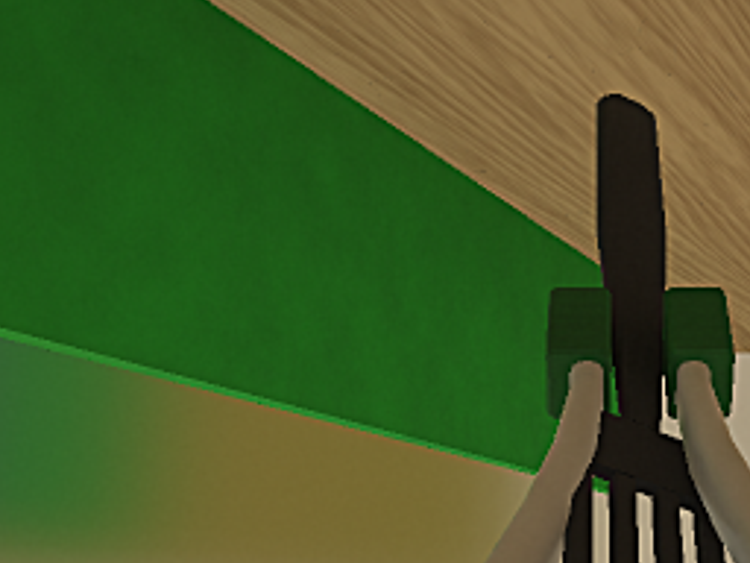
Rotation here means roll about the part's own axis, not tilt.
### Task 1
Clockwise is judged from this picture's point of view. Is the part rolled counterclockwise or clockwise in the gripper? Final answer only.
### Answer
clockwise
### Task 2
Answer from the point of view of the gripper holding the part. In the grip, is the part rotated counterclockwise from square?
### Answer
no
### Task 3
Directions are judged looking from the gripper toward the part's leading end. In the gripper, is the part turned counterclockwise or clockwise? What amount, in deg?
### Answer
26° clockwise
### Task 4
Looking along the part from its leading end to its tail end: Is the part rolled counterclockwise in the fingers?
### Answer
yes
